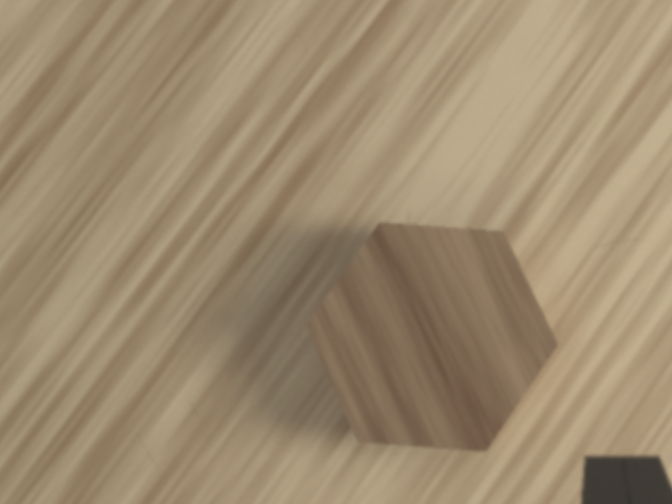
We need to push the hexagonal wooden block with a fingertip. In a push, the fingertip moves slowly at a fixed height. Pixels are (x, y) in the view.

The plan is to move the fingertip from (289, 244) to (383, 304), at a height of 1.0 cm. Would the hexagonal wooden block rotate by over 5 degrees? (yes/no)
no
